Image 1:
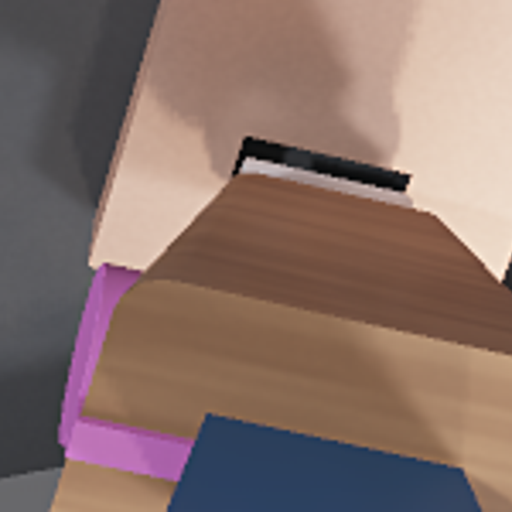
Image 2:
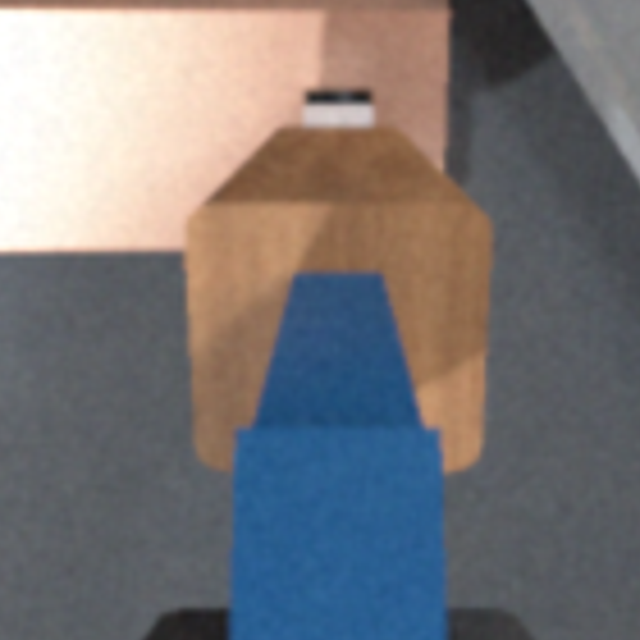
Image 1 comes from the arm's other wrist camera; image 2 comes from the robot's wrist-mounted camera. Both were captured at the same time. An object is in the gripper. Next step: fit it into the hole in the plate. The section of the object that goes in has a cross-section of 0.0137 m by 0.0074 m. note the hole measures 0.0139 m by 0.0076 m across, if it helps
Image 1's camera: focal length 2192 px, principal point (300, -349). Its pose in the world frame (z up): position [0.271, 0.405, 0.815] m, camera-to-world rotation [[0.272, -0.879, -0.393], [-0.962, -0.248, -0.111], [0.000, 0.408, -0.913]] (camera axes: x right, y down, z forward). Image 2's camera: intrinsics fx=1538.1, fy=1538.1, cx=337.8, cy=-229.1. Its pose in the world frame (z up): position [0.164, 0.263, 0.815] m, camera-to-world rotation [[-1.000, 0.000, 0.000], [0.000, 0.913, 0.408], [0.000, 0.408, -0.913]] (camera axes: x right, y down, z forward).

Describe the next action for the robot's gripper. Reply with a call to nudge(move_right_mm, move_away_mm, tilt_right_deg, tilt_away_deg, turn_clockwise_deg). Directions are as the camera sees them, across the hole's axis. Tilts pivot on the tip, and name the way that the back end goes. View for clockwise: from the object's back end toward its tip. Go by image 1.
nudge(0.0, 0.0, 0, 0, 0)
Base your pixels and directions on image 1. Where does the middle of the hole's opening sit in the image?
(315, 192)
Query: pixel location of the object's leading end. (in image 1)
(315, 210)
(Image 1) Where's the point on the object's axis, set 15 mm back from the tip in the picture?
(317, 341)
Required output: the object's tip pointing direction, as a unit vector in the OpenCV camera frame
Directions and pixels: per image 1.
[0.00, -0.41, 0.91]
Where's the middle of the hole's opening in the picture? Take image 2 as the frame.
(338, 139)
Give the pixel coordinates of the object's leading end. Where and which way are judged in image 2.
(338, 151)
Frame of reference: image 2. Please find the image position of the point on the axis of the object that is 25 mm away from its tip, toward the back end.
(338, 313)
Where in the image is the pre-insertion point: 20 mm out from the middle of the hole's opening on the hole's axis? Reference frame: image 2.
(338, 261)
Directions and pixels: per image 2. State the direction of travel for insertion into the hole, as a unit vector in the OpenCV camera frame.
[0.00, -0.41, 0.91]
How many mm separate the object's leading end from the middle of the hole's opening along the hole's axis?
2 mm
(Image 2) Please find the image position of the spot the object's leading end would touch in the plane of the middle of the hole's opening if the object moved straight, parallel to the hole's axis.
(338, 139)
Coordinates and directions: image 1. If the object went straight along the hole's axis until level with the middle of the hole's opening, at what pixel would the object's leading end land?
(315, 192)
